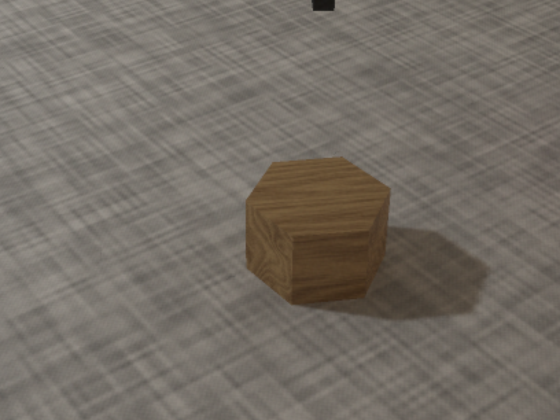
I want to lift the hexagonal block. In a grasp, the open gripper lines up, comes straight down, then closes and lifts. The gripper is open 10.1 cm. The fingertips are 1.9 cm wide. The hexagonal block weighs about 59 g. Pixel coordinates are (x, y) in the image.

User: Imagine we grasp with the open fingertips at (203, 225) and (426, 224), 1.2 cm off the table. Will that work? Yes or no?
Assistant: Yes
